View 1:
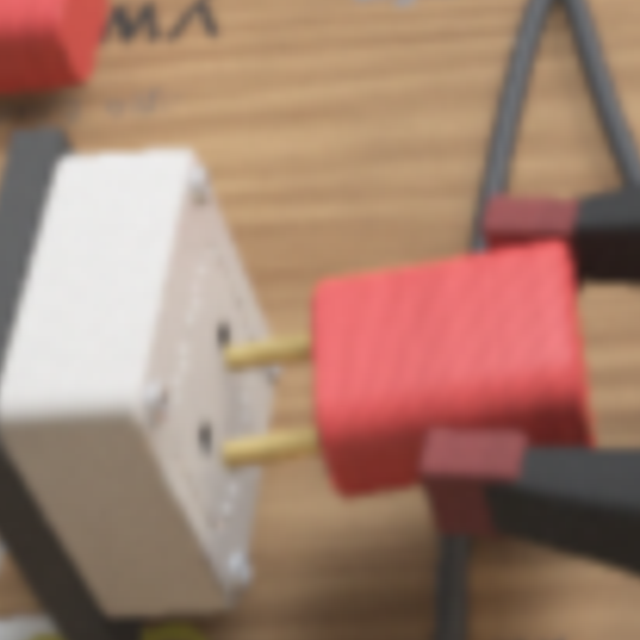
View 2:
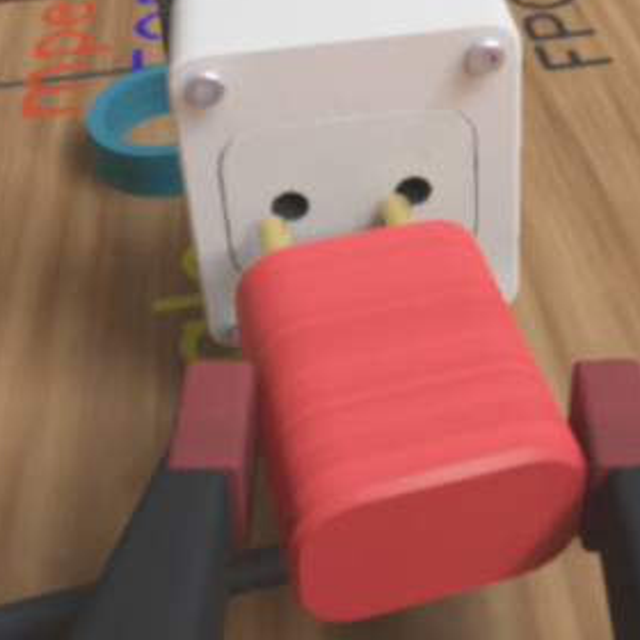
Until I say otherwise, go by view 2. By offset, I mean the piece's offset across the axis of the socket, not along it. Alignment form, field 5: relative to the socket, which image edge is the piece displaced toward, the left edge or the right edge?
Left edge
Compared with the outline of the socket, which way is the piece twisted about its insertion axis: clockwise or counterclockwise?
It's twisted clockwise.
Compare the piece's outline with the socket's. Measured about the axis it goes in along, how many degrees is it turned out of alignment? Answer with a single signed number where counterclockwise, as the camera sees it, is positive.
-3 degrees
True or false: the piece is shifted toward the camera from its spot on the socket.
False
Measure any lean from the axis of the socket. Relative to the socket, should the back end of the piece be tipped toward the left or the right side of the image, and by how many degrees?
Toward the left side, 8 degrees
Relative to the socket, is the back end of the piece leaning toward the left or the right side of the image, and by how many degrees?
Toward the right side, 8 degrees
